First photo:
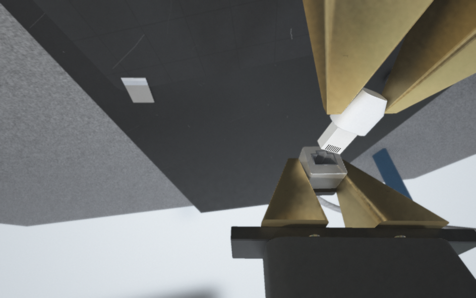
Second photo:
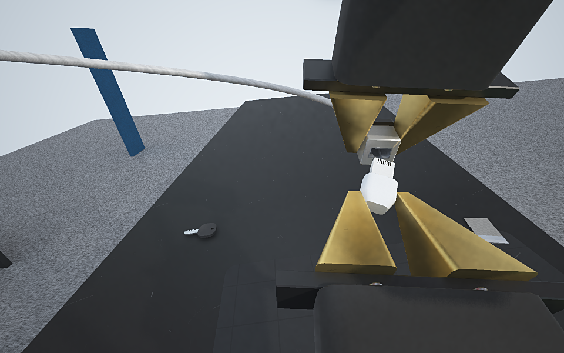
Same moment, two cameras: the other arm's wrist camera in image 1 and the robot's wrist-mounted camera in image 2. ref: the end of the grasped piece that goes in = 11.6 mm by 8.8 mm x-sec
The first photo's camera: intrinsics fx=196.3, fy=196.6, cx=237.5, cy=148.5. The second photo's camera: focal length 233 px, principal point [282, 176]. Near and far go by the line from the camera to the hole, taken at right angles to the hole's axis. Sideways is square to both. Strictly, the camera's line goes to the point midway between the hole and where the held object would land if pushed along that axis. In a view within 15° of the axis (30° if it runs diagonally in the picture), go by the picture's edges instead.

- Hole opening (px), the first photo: [324, 159]
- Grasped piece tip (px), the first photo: [328, 147]
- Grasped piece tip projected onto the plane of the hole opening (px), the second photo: [379, 155]
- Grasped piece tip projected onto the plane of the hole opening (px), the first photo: [323, 156]
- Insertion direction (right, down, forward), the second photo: [0.05, -0.68, 0.73]

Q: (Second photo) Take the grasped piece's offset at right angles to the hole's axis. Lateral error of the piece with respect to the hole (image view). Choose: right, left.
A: Left

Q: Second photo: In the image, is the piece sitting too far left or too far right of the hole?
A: Left
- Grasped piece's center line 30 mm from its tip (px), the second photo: [375, 203]
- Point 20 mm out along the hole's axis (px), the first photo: [337, 134]
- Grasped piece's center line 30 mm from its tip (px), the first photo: [368, 99]

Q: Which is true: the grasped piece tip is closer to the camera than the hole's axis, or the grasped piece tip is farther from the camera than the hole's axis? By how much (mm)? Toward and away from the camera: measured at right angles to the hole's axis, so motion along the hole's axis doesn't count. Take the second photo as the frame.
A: Farther, 1 mm
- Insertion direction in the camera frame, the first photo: [0.01, 0.64, 0.77]
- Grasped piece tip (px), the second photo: [382, 163]
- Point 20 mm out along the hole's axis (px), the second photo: [389, 175]
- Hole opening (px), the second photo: [380, 153]
